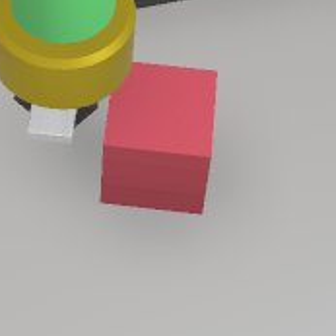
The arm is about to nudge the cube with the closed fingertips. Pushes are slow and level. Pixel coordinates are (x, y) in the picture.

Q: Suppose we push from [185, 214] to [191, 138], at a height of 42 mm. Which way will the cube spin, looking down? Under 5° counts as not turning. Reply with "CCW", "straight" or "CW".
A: CCW

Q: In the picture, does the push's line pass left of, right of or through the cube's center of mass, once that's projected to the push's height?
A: Right of it
